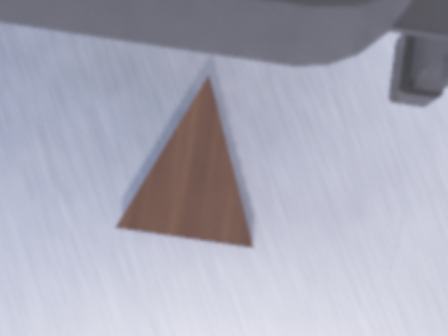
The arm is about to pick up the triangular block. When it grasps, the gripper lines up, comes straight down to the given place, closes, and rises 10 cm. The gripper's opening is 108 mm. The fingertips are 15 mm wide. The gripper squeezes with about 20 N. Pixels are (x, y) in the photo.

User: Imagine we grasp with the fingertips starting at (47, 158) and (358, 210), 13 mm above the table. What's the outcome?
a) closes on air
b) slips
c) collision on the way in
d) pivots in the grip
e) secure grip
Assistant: e
